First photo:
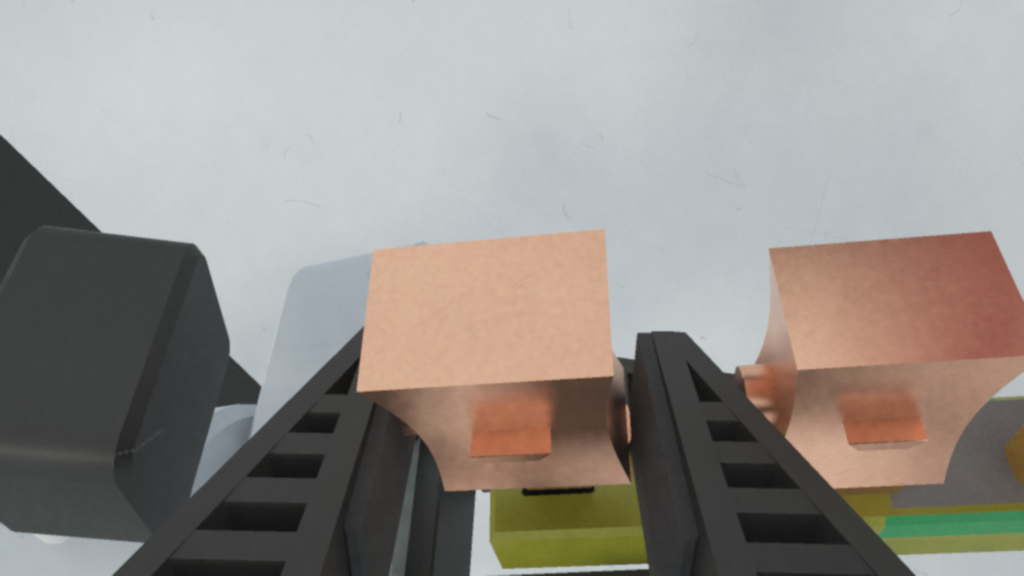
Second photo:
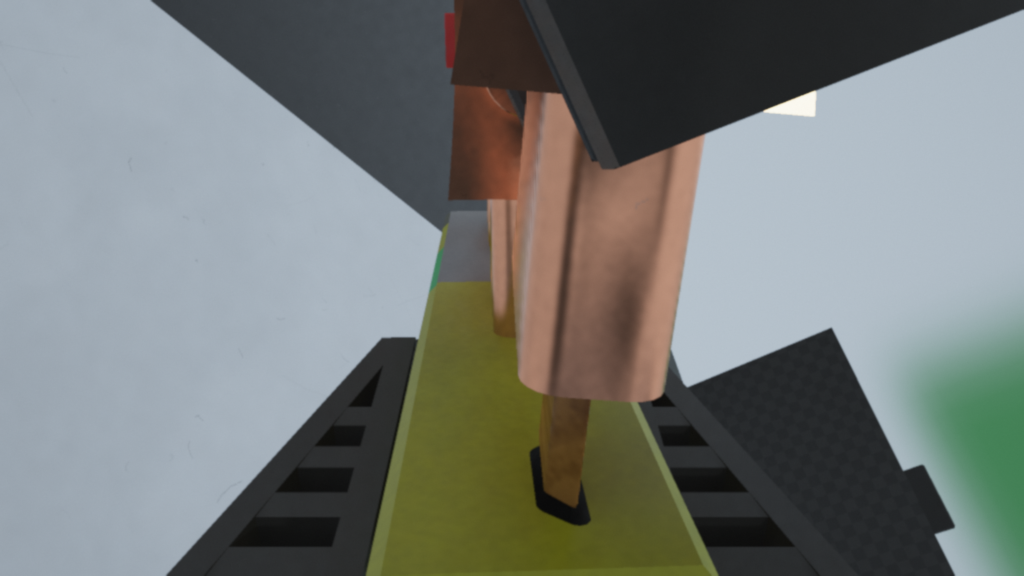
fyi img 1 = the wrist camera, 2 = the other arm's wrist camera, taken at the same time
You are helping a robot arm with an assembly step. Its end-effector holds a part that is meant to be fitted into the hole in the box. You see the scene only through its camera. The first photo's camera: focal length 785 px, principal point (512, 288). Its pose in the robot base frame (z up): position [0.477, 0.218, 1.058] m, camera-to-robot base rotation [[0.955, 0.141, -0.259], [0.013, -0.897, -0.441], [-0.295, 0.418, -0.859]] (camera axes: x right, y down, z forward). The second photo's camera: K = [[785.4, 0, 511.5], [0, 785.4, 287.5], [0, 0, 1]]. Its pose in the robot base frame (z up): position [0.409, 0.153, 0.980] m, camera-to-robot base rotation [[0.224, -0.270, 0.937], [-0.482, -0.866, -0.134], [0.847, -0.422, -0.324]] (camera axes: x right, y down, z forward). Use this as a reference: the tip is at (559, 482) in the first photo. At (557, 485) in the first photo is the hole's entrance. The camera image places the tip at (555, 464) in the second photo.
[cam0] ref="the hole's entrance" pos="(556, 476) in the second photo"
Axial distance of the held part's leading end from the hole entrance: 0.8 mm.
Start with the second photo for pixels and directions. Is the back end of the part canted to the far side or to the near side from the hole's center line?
near side

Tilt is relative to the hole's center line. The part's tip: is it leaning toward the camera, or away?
away

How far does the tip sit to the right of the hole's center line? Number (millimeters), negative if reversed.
-0.1

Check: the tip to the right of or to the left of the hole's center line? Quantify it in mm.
left, 0.1 mm

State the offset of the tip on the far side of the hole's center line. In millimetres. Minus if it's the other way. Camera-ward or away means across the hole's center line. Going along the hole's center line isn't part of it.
+0.3
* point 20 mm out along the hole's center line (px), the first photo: (545, 431)
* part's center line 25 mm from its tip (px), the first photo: (536, 428)
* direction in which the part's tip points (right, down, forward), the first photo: [0.18, 0.50, 0.85]
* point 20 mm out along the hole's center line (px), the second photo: (558, 181)
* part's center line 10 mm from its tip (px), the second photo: (571, 326)
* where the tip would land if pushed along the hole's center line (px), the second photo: (555, 474)
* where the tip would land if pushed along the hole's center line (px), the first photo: (559, 484)

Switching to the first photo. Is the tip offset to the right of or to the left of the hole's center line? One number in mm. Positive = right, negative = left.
+0.3
